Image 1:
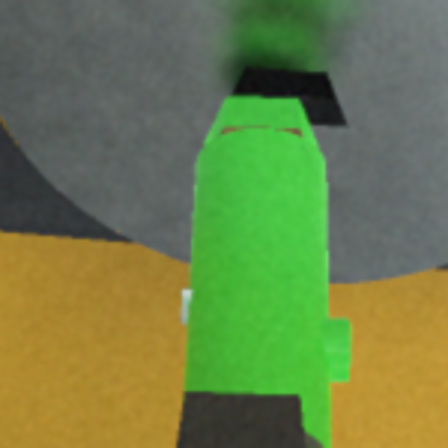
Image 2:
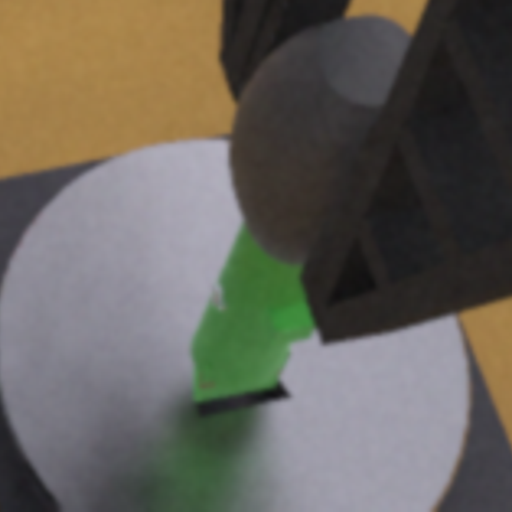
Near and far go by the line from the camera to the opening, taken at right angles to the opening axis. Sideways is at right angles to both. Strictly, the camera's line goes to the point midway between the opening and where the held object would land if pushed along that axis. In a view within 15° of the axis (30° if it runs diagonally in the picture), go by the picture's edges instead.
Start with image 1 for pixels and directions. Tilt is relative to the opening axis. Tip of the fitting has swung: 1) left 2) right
1
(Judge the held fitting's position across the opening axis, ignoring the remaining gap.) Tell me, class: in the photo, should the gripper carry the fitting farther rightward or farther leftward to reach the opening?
It should carry it farther rightward.
